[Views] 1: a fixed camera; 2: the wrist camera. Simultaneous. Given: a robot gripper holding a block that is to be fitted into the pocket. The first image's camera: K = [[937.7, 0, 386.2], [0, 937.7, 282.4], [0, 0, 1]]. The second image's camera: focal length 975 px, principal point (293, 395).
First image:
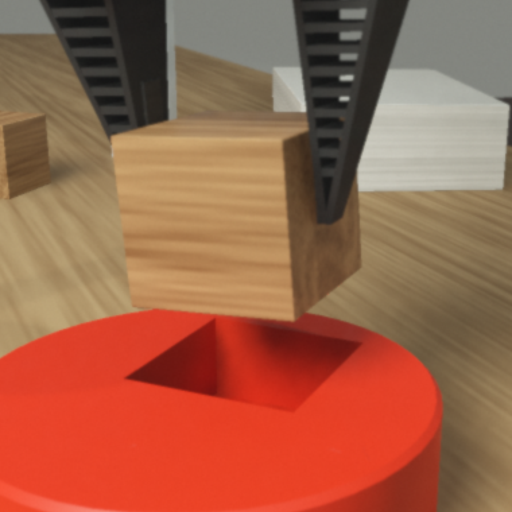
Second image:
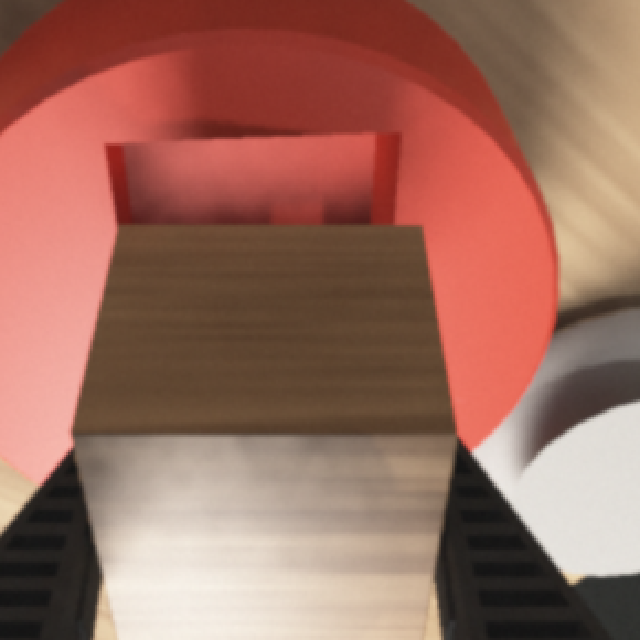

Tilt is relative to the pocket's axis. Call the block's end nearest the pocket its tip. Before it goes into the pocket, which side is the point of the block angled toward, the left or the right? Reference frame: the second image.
It's angled toward the right.
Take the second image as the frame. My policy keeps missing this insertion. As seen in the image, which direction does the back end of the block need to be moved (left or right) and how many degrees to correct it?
Right, 4 degrees
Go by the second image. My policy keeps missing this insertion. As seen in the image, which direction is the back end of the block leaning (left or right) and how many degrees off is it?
Left, 4 degrees
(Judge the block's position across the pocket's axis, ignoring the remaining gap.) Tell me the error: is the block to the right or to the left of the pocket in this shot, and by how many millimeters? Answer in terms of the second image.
To the right, 1.1 millimeters
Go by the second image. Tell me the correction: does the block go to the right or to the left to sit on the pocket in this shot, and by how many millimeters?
To the left, 1.1 millimeters
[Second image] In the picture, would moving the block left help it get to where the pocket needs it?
Yes
